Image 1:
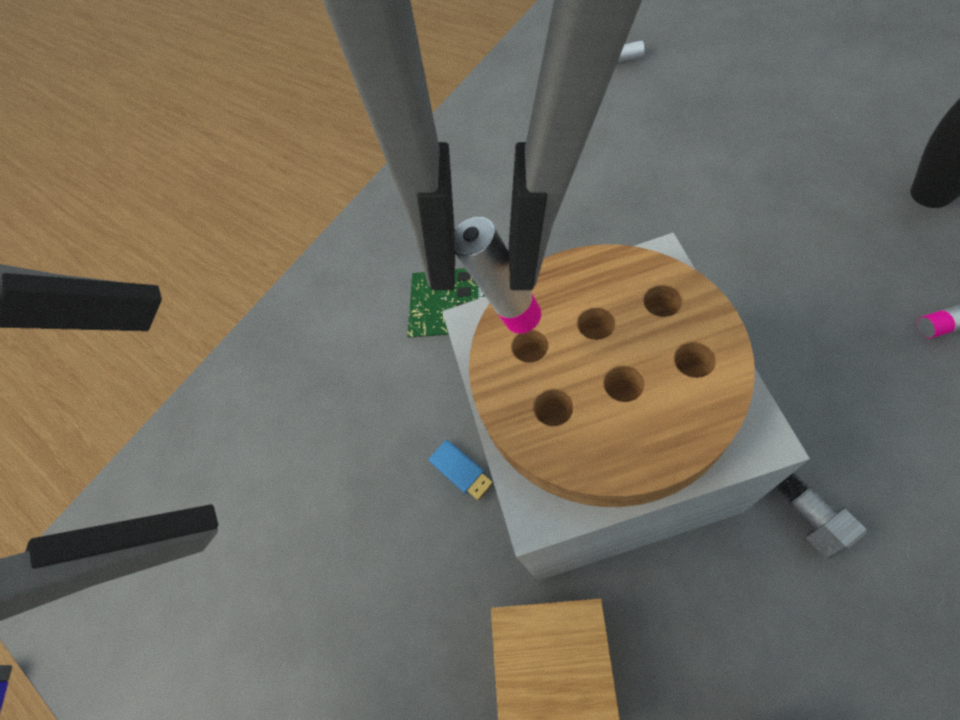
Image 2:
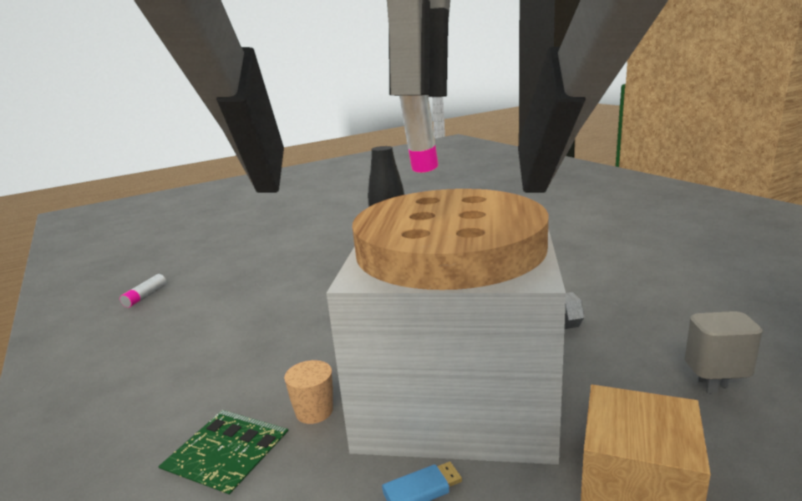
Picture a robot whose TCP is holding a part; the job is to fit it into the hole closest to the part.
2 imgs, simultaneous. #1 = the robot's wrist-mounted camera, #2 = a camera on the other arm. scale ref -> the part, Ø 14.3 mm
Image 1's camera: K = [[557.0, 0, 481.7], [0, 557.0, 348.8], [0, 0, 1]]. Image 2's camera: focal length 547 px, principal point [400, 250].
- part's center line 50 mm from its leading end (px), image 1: [471, 235]
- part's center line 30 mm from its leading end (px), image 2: [416, 112]
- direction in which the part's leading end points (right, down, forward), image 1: [0.36, 0.43, 0.82]
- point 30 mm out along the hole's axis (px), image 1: [522, 310]
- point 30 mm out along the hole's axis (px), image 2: [412, 181]
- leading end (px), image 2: [425, 167]
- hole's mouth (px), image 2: [415, 233]
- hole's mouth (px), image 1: [529, 345]
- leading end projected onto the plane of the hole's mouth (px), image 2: [429, 233]
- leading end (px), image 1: [523, 316]
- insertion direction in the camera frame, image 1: [0.17, 0.45, 0.88]
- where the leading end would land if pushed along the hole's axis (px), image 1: [532, 361]
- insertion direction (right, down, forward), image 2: [0.08, 0.92, 0.38]

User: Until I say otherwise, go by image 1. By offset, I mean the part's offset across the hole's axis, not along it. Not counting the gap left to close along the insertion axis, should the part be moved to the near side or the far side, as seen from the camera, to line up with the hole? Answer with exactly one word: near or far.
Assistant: far

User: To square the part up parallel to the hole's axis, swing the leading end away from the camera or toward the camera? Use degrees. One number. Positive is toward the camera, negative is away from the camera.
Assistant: -2.1

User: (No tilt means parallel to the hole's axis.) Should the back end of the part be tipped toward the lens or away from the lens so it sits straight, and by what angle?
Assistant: Toward the lens, 2.1°
